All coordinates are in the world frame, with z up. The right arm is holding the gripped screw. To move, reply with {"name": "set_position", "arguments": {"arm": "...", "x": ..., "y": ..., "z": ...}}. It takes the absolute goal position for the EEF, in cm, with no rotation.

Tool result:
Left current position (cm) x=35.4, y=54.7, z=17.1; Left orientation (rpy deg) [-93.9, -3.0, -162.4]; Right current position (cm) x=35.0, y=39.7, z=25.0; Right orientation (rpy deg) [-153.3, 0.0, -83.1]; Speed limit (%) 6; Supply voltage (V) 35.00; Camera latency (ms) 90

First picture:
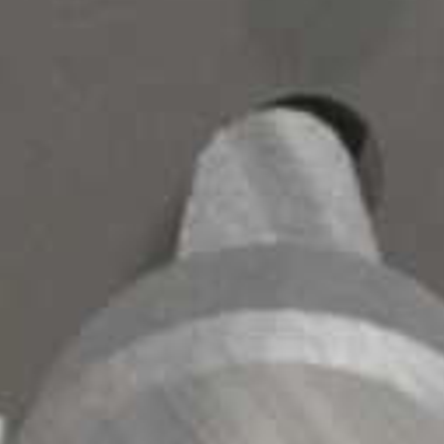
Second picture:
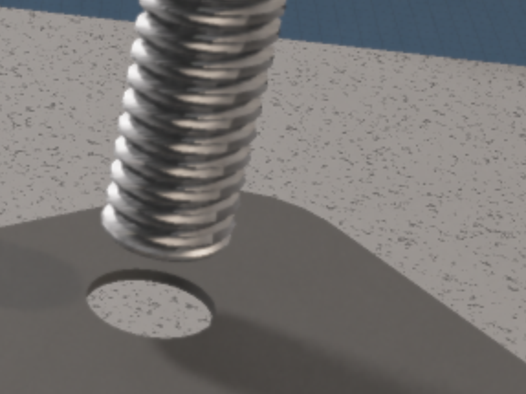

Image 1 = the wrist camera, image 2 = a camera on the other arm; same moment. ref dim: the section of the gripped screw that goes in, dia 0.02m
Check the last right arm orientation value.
[-153.3, 0.0, -83.1]
